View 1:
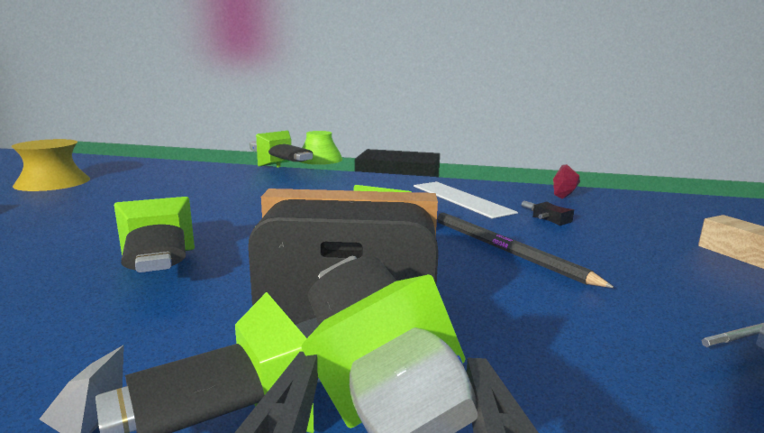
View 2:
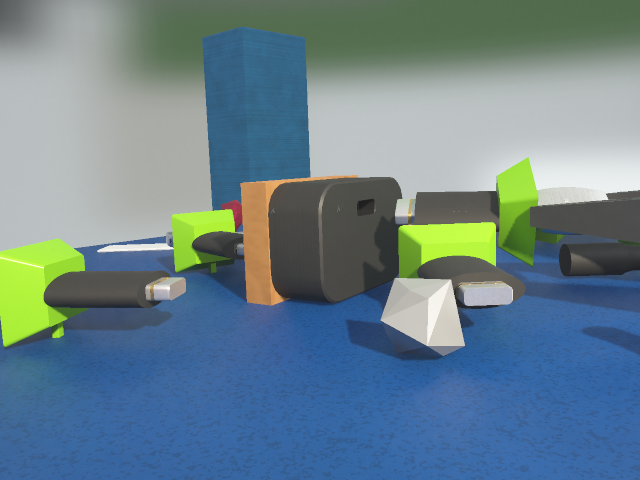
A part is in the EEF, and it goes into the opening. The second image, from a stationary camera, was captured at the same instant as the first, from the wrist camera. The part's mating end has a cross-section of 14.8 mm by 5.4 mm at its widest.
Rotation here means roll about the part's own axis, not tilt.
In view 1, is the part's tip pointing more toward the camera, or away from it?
away
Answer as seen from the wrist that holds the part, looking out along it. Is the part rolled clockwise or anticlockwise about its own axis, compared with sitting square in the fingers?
anticlockwise
